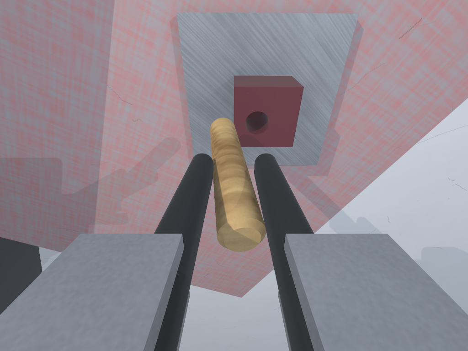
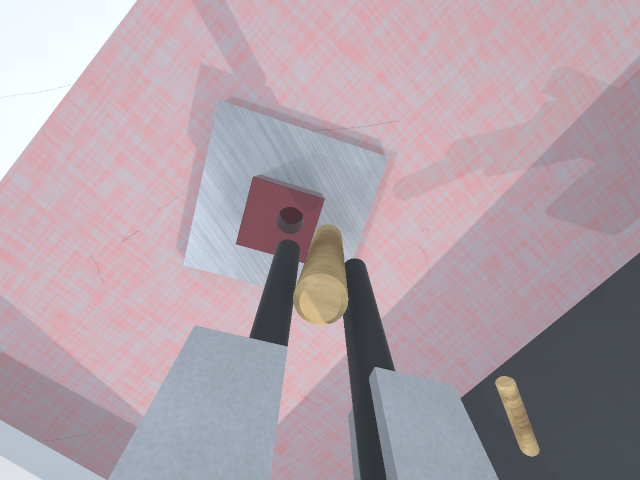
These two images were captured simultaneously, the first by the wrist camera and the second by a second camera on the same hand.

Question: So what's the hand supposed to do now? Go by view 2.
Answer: Tilt the gripped shaft's rear end 6° right, pivoting on its tip. Shift the gripped shaft 21.1 mm left and 7.5 mm toward the top of the picture. Then guide it straight in.
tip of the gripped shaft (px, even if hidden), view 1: [222, 128]
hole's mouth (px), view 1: [257, 123]
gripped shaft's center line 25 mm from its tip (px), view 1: [226, 147]
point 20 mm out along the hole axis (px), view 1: [260, 136]
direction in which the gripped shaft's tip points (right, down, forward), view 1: [-0.12, -0.58, 0.81]
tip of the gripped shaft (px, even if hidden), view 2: [328, 237]
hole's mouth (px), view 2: [290, 220]
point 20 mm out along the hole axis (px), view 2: [288, 228]
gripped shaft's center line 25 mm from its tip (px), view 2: [326, 248]
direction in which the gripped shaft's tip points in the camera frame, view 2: [0.05, -0.22, 0.98]
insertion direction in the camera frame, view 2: [-0.06, -0.25, 0.97]
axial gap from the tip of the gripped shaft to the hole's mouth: 11.0 mm
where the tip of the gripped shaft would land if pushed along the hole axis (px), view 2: [326, 232]
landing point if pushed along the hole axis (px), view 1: [223, 121]
